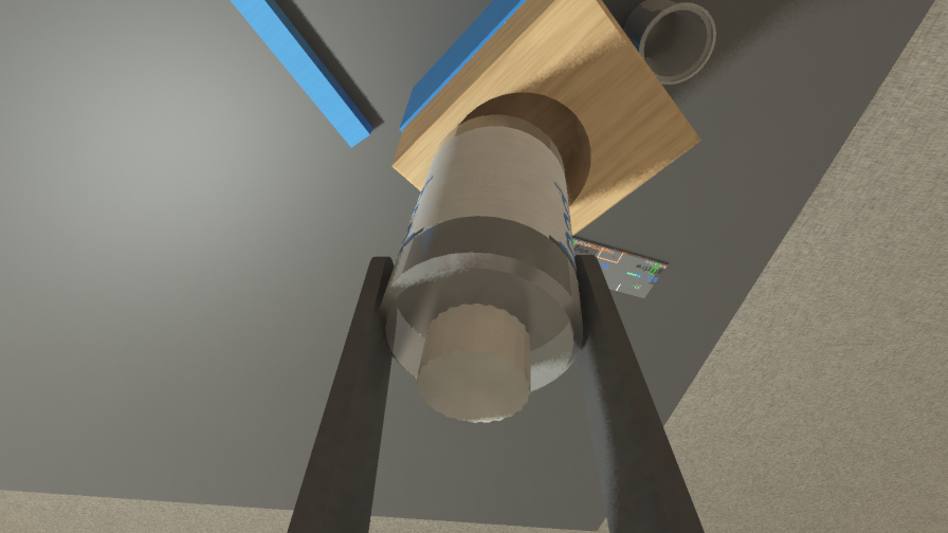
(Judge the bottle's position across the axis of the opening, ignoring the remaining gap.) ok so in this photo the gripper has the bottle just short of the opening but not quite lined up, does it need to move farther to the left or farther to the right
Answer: farther to the right

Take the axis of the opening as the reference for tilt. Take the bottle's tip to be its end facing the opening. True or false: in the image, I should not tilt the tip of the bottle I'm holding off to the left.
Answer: False

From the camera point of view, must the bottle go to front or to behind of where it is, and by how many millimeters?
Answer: To front, 1.4 mm
